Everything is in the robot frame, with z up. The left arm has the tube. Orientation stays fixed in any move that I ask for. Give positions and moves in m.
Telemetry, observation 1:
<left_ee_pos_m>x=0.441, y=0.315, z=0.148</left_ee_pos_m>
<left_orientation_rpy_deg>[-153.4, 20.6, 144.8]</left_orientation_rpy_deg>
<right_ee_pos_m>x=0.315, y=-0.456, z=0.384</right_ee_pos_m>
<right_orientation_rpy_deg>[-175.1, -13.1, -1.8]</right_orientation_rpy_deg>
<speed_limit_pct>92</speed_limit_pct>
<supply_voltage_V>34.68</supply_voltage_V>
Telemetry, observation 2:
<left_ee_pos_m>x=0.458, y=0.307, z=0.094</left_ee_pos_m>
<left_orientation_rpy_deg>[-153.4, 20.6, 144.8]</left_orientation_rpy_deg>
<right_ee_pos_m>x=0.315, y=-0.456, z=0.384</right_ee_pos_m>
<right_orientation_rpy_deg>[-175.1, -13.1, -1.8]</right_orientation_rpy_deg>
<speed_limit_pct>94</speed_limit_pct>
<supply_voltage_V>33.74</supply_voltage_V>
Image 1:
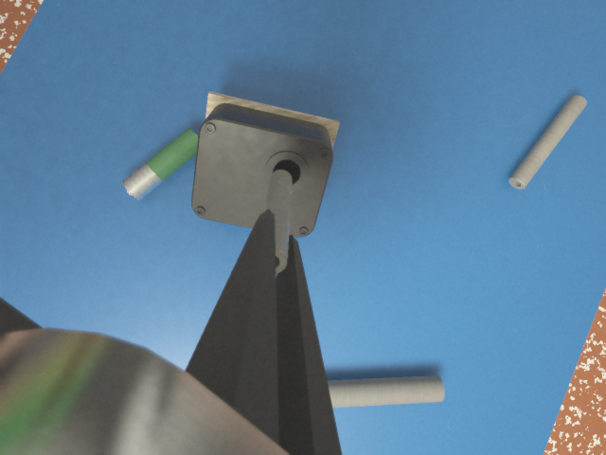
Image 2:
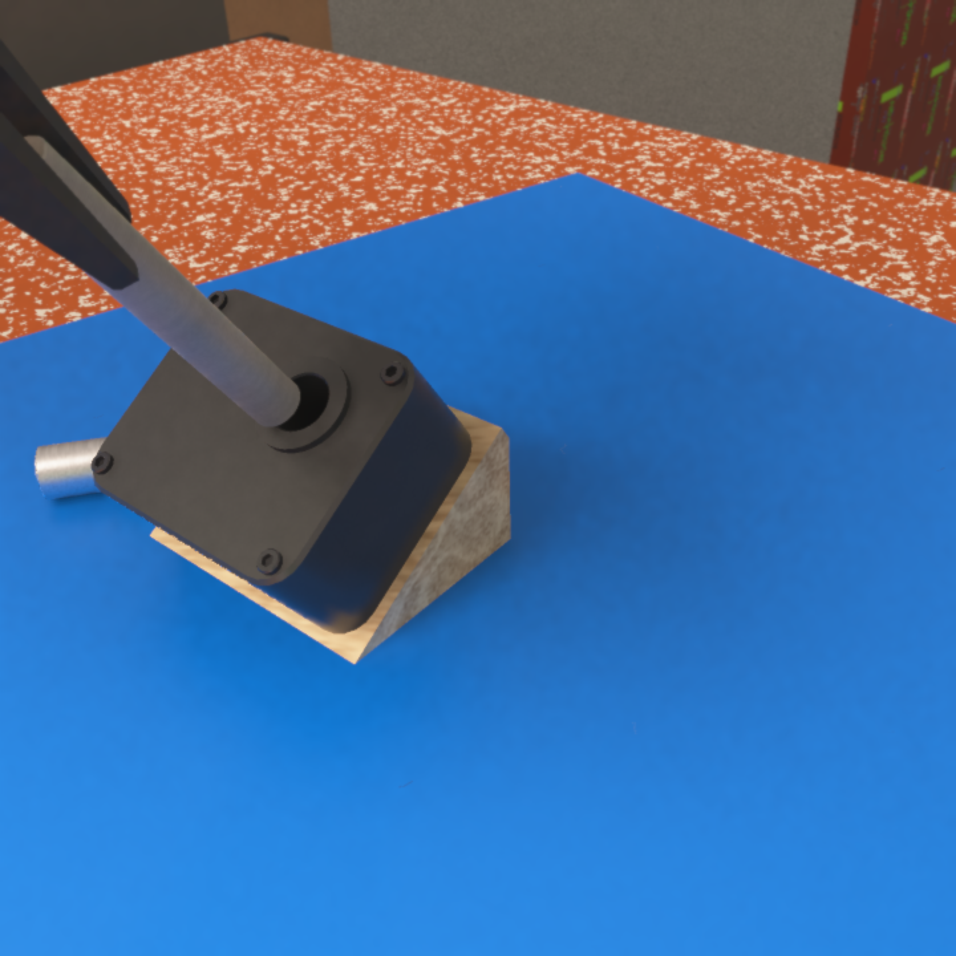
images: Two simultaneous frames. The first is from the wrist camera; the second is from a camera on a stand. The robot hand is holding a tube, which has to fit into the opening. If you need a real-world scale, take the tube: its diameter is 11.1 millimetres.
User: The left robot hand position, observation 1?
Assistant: x=0.441, y=0.315, z=0.148
